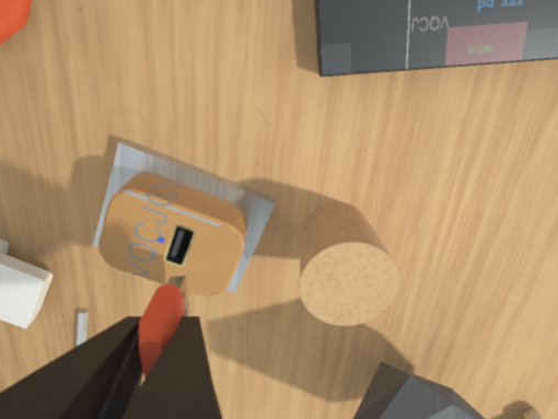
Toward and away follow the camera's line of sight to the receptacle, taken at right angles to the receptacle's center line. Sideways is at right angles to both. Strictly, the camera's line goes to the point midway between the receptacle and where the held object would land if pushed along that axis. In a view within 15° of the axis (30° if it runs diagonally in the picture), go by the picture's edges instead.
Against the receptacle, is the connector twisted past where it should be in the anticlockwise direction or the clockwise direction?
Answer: anticlockwise

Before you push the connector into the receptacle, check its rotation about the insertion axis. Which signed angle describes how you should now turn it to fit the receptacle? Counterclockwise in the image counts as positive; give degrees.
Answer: -25°

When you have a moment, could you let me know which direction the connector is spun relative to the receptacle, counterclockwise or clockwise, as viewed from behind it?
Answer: Counterclockwise

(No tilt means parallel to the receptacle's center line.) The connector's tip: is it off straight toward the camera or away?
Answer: Away, by 9°.

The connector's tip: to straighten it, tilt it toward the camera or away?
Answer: Toward, by 9°.

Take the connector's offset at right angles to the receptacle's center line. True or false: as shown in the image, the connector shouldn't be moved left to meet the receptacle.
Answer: False

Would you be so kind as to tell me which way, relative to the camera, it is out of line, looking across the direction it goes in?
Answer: Away from the camera

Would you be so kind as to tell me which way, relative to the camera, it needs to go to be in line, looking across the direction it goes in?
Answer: Toward the camera

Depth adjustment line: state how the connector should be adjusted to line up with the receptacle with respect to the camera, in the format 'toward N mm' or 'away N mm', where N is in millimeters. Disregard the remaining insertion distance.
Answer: toward 9 mm
